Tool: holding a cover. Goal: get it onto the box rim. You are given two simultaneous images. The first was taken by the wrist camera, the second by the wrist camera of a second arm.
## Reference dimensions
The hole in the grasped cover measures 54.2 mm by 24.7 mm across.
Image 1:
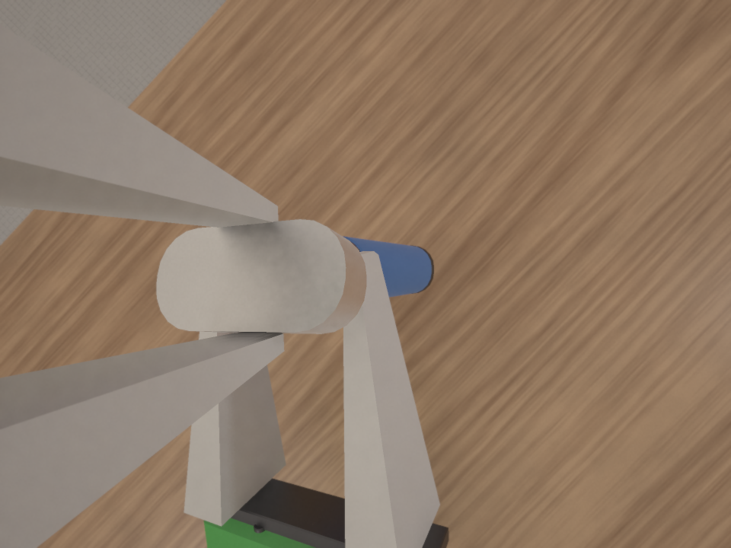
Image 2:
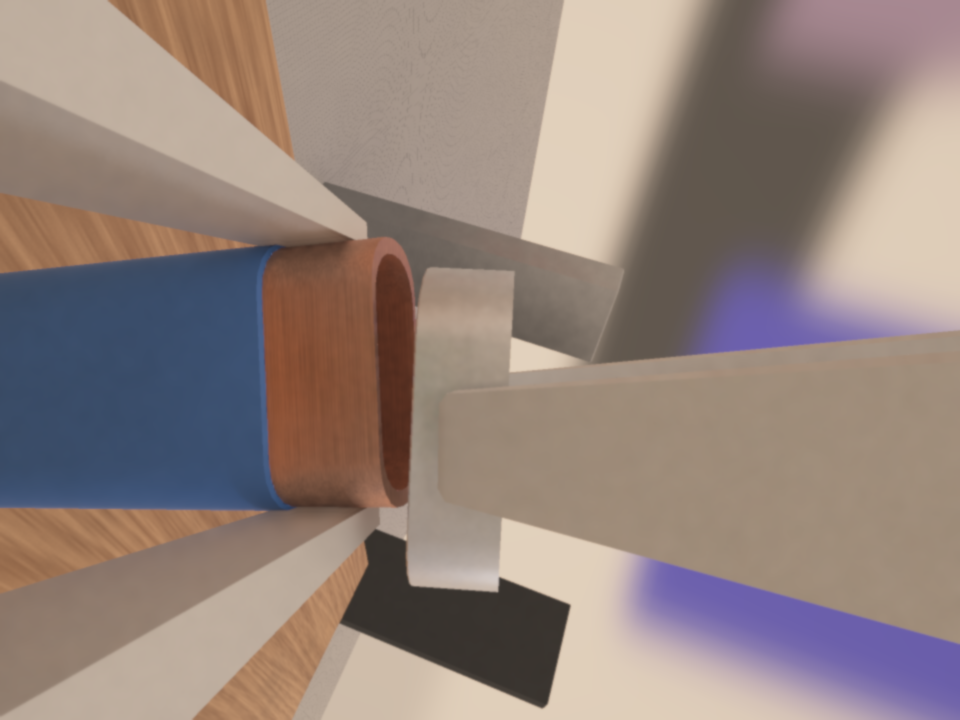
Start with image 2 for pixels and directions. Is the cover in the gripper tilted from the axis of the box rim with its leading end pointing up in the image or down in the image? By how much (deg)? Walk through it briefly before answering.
Leading end at [423, 424]
10 mm back along its center line: [476, 427]
If it were straight, that would be at [475, 423]
The difference has a component of 4.9 px down in the image
At about 5.44 px/mm, that's 4.9 / 5.44 = 0.9 mm
Its tail end leans asin(0.9 / 10) = 5° that way, so its leading end points up in the image
=> 5 degrees up
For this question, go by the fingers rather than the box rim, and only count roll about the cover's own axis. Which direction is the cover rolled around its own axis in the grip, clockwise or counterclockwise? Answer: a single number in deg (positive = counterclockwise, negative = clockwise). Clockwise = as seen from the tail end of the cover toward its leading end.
-1
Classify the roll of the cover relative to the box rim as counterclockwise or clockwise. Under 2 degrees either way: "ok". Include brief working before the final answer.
Across its leading end, its midline runs from [417, 575] to [430, 268]
Matched to the box rim, that would run from [415, 579] to [431, 269]
So it's rolled about 3° counterclockwise
=> counterclockwise
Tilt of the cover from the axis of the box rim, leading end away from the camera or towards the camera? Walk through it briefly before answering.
If it were straight, the cover would be seen about 71° from end-on
It's seen about 82° from end-on
Its tail end leans 82 - 71 = 11° away from the camera, so its leading end points towards the camera
=> towards
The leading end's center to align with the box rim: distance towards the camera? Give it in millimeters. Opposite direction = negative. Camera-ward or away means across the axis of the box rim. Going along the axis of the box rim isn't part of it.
-3.5
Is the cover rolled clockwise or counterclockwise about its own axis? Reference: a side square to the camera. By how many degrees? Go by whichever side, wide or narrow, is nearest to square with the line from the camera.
10 degrees counterclockwise
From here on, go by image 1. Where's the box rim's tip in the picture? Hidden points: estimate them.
[260, 270]
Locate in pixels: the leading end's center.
[274, 284]
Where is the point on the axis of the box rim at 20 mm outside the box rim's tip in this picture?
[212, 270]
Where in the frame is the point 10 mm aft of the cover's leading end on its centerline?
[254, 279]
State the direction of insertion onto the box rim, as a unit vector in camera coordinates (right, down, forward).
[0.43, -0.01, 0.90]
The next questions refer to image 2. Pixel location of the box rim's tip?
[399, 371]
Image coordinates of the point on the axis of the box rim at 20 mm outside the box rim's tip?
[498, 366]
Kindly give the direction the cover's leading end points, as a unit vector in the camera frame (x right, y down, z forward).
[-1.00, -0.05, 0.05]
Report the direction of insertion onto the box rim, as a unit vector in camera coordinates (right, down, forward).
[-0.97, 0.05, 0.22]
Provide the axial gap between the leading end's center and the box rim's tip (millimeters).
5.9
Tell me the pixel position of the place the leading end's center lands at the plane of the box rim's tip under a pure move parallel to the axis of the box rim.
[393, 425]
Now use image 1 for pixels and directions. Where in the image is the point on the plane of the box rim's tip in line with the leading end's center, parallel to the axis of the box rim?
[286, 283]
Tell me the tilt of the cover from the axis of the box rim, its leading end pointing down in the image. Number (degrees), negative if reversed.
+10
